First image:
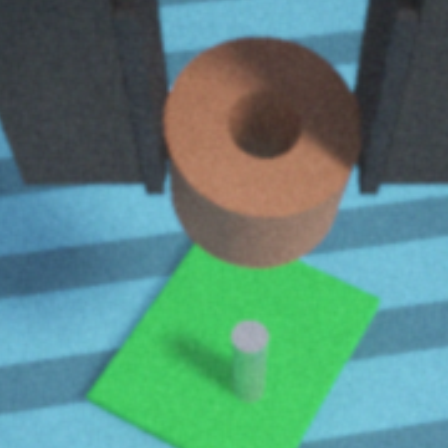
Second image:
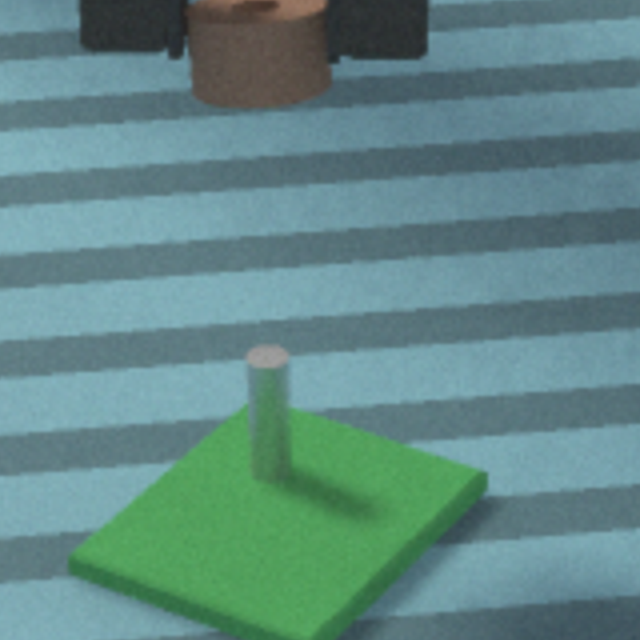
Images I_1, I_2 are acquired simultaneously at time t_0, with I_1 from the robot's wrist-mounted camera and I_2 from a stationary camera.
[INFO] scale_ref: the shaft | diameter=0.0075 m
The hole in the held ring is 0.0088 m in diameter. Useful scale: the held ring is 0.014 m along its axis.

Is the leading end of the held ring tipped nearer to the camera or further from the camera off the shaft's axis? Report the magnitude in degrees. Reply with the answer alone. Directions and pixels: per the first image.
further, 11 degrees
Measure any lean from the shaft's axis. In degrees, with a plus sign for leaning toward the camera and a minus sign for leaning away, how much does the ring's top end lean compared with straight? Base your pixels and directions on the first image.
+11°
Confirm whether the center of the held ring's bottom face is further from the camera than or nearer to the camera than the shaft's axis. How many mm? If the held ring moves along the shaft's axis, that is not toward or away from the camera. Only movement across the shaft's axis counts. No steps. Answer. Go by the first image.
nearer, 5.8 mm
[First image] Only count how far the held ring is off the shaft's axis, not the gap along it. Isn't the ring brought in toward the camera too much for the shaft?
Yes
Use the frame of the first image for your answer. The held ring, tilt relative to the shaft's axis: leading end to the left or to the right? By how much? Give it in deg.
left, 4 degrees
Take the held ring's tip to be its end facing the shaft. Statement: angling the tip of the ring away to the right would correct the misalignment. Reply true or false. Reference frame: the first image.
true
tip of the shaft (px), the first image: [250, 336]
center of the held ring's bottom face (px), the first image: [254, 189]
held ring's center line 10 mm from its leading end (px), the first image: [261, 143]
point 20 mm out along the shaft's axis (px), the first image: [251, 276]
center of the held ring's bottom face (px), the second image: [262, 89]
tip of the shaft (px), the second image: [267, 356]
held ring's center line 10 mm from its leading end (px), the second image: [257, 28]
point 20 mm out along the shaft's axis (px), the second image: [264, 254]
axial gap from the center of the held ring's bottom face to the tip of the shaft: 47.5 mm
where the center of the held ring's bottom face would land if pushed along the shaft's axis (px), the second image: [269, 339]
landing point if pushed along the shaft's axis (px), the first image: [249, 361]
